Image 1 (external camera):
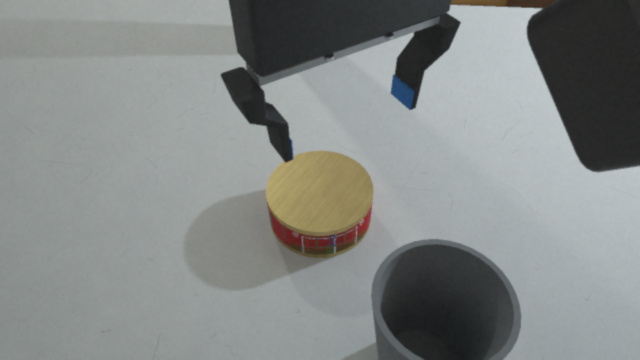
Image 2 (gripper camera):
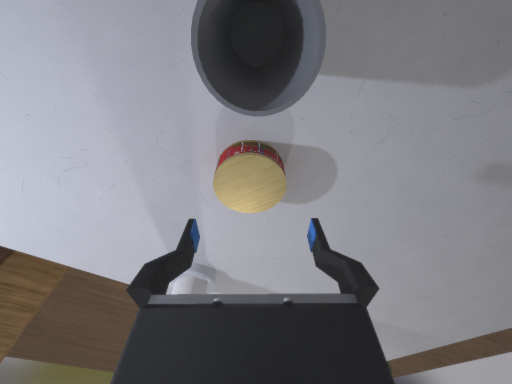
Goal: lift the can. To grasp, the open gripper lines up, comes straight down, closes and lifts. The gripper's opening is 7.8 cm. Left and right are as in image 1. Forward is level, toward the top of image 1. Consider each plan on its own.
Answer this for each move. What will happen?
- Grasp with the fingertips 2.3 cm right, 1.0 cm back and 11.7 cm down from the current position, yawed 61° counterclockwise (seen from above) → A finger hits the cup on the way in.
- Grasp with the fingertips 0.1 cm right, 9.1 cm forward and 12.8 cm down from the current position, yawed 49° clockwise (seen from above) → The fingers miss it, and close on air.
